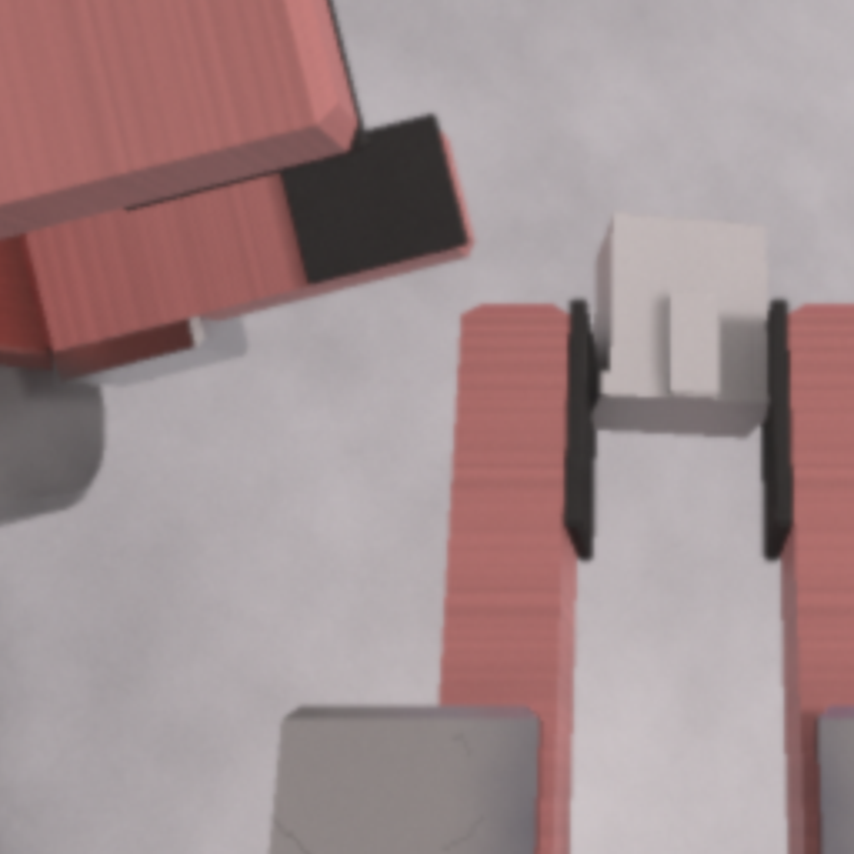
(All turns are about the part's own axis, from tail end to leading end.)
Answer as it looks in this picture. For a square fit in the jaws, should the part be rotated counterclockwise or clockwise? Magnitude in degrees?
counterclockwise, 12 degrees
